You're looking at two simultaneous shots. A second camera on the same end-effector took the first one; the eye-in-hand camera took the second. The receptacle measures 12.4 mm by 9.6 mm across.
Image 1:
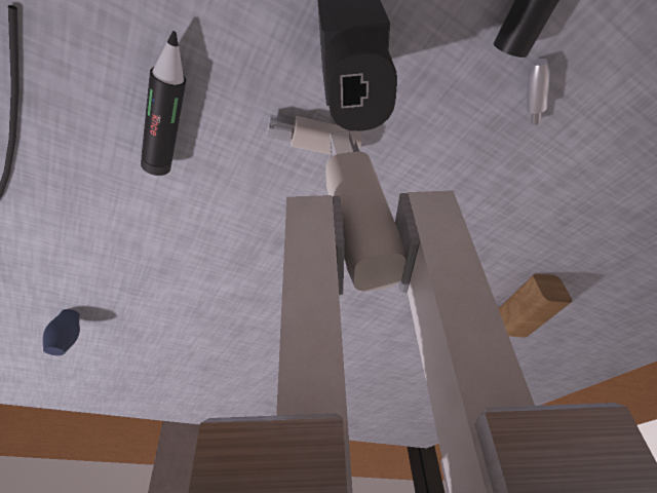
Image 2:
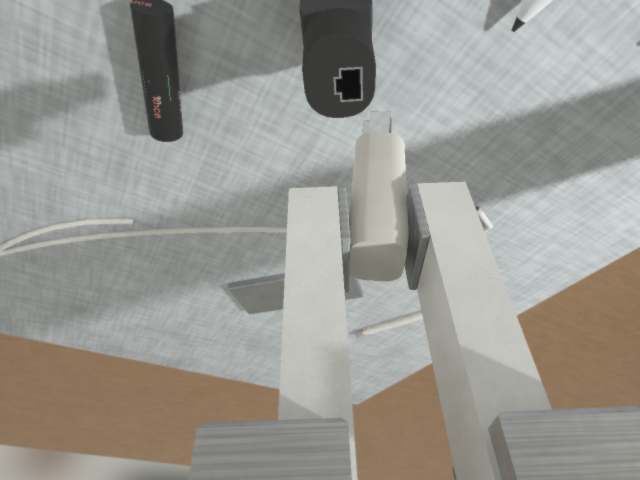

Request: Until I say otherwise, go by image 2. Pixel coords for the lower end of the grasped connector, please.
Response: (379, 126)
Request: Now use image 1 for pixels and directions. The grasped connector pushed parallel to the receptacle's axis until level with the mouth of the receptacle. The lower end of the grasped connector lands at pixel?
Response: (332, 98)
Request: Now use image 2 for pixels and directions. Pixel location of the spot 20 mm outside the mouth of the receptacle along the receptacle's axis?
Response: (353, 113)
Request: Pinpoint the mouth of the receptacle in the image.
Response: (351, 84)
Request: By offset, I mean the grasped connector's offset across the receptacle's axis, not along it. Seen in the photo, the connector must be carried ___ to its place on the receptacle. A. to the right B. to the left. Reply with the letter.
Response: B
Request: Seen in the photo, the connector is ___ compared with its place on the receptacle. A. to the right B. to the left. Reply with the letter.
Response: A
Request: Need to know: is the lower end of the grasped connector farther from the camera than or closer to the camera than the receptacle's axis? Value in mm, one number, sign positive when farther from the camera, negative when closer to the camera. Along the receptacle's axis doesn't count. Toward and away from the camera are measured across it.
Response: -1.7
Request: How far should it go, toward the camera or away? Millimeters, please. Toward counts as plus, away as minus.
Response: -1.7 mm
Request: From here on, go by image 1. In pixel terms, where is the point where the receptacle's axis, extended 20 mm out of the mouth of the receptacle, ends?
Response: (357, 117)
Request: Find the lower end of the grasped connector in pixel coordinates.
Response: (339, 145)
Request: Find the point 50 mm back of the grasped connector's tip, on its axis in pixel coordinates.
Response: (373, 253)
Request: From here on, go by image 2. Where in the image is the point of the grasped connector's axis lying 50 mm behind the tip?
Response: (377, 241)
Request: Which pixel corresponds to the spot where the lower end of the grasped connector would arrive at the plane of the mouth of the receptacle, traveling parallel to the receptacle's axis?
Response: (371, 77)
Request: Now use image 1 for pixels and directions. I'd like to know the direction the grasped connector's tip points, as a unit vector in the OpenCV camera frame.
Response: [-0.15, -0.75, 0.65]
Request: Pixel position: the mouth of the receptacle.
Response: (351, 91)
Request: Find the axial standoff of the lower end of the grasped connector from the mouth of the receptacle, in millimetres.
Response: 32.8 mm
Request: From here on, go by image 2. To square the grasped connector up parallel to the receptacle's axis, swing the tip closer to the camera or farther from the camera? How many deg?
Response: Closer, 1.2 deg
